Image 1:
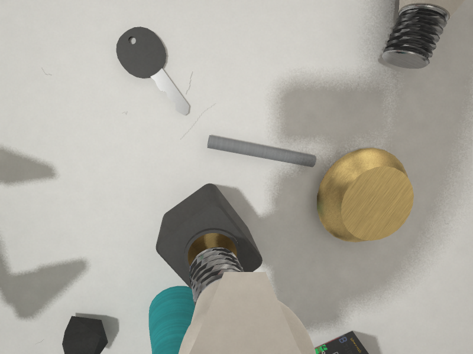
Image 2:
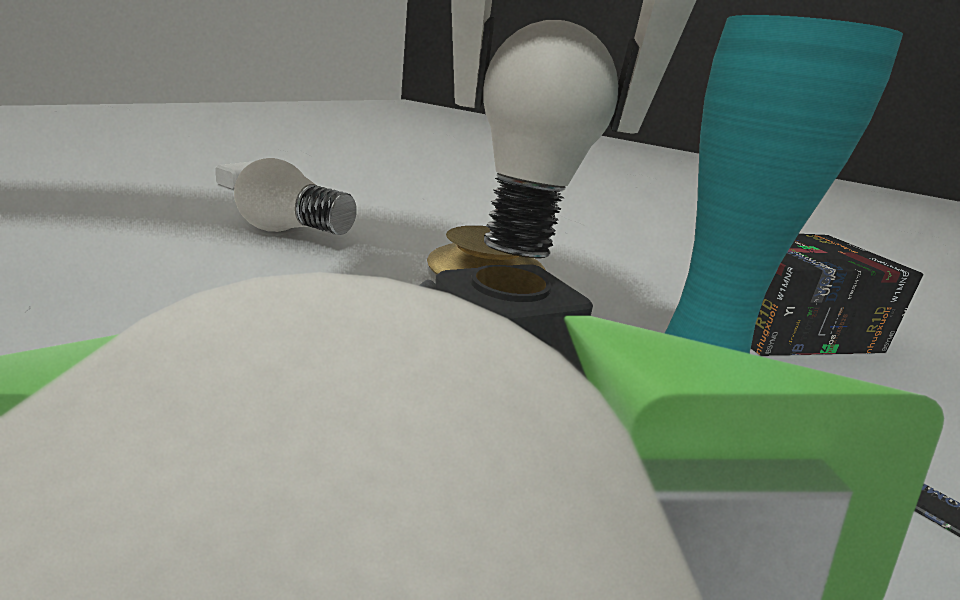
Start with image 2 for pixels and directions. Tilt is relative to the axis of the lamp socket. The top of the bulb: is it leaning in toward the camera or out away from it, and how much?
Out away from the camera, 7 degrees
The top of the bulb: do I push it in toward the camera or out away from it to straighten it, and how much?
In toward the camera, 7 degrees
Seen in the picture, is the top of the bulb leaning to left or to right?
right
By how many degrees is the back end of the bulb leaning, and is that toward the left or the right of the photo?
3°, toward the right.
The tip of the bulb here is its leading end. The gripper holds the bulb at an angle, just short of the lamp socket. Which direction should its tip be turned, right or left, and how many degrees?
Right, 3 degrees
